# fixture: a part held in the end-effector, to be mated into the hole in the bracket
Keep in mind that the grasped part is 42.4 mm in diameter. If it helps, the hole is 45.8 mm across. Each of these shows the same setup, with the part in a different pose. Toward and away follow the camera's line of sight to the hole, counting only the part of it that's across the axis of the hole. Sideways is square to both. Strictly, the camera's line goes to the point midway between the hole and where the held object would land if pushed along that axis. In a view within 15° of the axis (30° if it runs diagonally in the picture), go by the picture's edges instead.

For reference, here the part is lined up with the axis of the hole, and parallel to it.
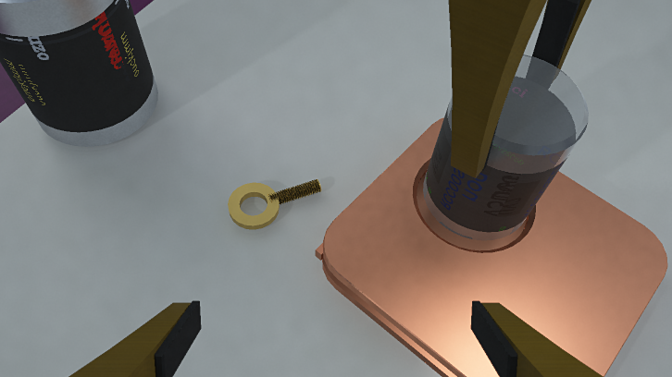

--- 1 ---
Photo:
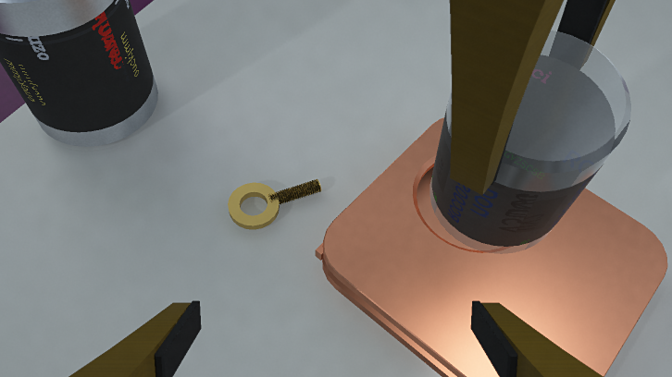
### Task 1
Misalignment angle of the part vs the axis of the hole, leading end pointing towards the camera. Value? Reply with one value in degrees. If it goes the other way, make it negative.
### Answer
-9
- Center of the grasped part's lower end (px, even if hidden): (493, 196)
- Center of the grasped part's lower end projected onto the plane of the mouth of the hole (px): (468, 241)
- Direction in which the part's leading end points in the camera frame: [0.05, 0.41, 0.91]

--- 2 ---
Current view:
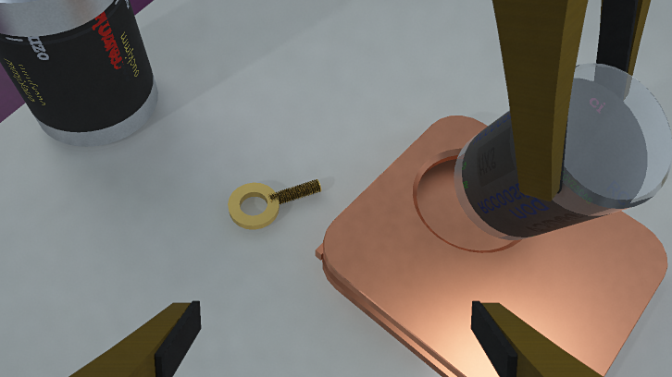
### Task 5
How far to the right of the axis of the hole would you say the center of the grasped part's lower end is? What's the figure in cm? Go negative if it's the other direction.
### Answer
0.80
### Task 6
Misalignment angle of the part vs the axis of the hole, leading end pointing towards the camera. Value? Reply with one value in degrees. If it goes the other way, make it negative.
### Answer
-11
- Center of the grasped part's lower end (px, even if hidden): (504, 184)
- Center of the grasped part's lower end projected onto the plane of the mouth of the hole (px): (491, 209)
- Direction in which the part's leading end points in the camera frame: [-0.22, 0.21, 0.95]

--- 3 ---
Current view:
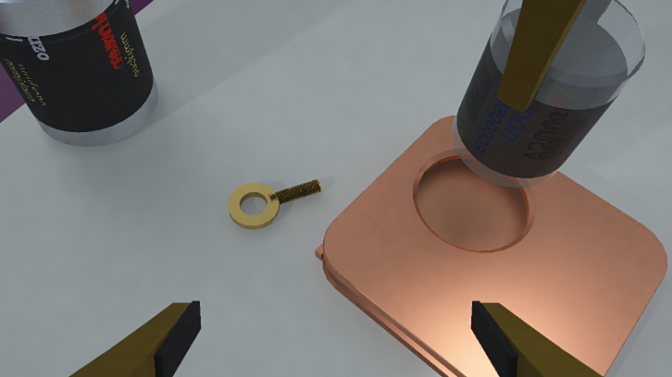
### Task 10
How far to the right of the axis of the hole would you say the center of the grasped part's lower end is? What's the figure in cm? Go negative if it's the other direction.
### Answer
0.15
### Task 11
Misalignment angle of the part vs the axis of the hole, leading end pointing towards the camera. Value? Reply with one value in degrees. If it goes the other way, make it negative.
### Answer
-2
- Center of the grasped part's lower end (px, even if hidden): (505, 142)
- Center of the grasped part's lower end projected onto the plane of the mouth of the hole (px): (488, 177)
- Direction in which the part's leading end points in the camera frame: [-0.08, 0.47, 0.88]

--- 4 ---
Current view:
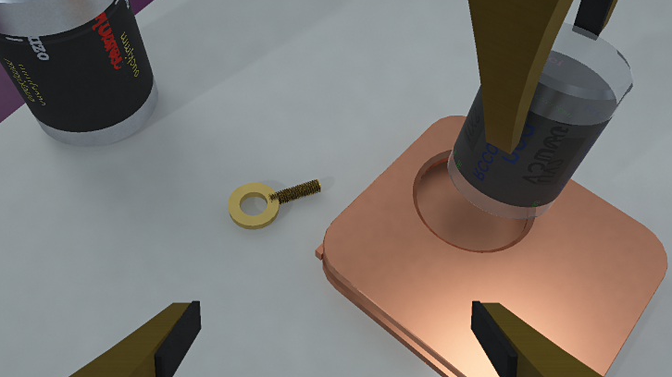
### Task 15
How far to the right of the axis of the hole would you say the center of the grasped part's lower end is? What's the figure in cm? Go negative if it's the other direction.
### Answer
0.56
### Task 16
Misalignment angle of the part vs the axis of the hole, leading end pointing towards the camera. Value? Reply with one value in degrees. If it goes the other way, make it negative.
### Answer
13
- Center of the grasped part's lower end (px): (498, 181)
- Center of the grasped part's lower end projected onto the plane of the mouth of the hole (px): (490, 196)
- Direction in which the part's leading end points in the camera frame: [-0.17, 0.66, 0.73]
